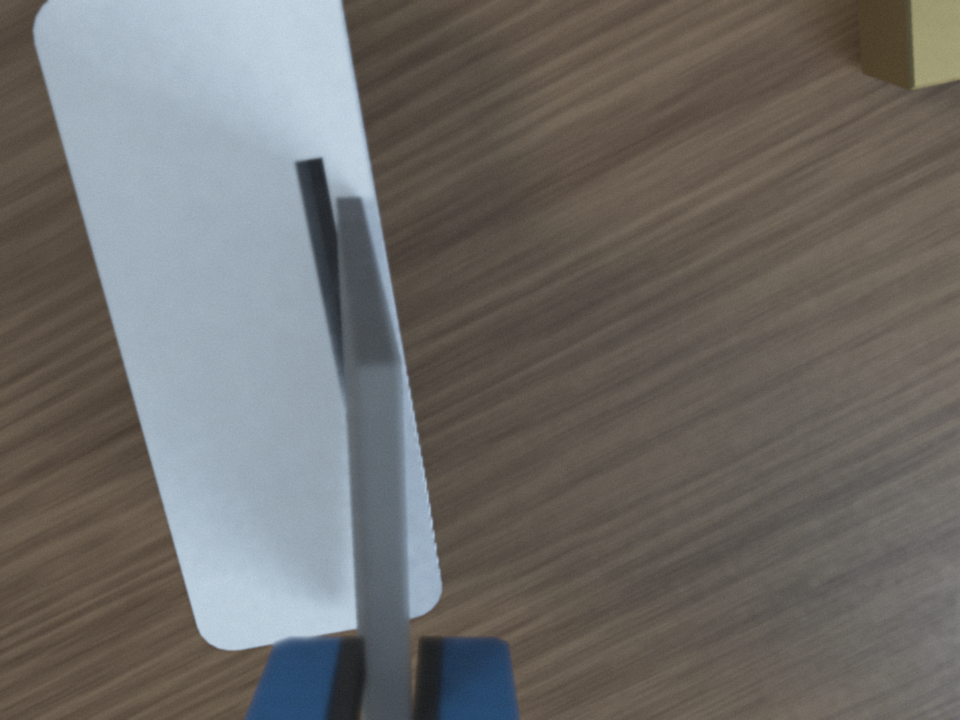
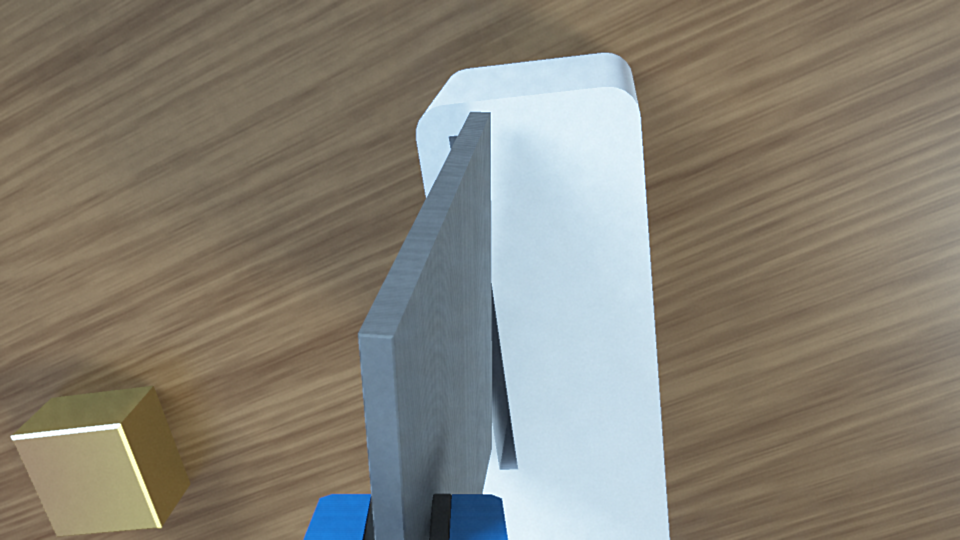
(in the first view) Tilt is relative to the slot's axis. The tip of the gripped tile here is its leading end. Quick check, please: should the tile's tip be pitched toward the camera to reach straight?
Yes

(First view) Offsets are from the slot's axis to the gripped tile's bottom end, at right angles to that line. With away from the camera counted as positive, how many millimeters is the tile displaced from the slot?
5.2 mm

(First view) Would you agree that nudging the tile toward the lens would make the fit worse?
No

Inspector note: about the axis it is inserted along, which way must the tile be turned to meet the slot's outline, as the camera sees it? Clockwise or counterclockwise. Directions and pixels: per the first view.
counterclockwise

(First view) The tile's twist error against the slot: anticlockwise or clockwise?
The twist error is clockwise.
